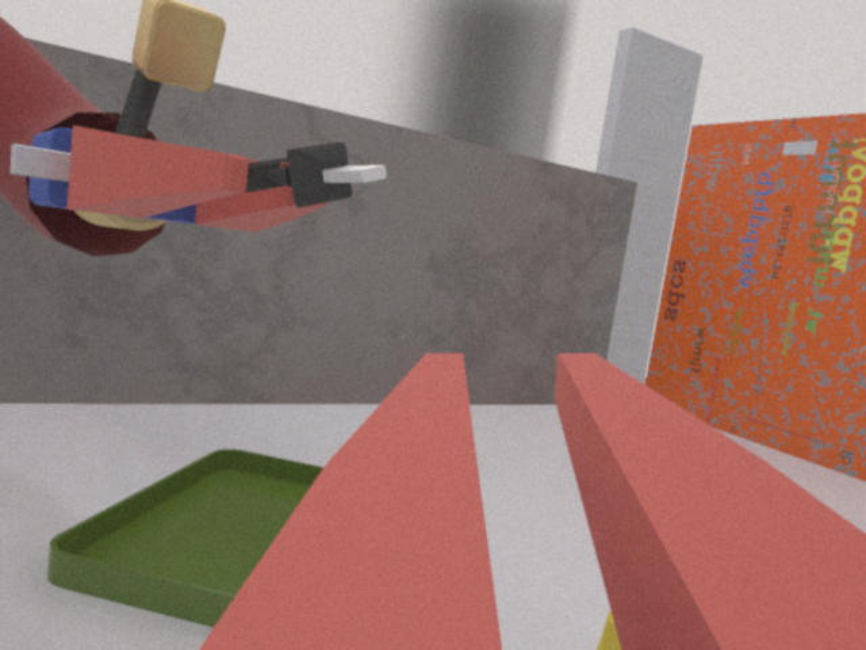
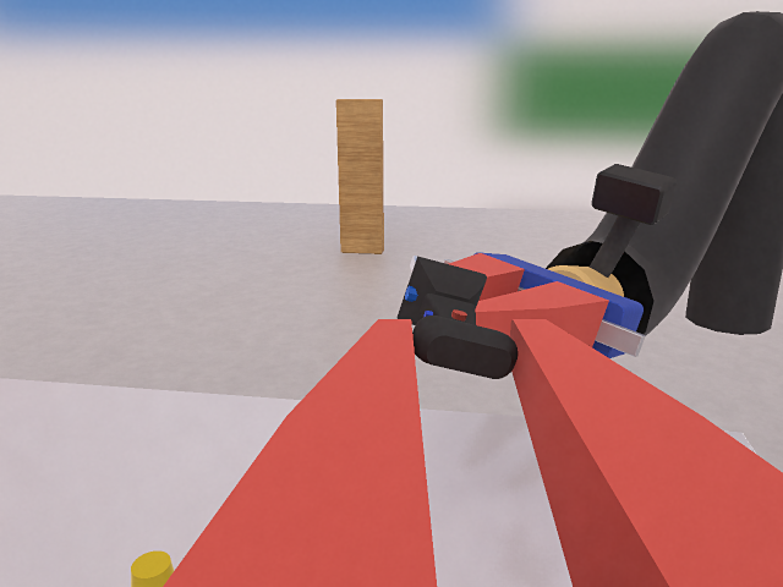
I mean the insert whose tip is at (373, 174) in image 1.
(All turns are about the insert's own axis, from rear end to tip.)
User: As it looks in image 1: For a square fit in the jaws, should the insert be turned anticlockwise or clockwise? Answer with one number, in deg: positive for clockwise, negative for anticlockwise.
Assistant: +17
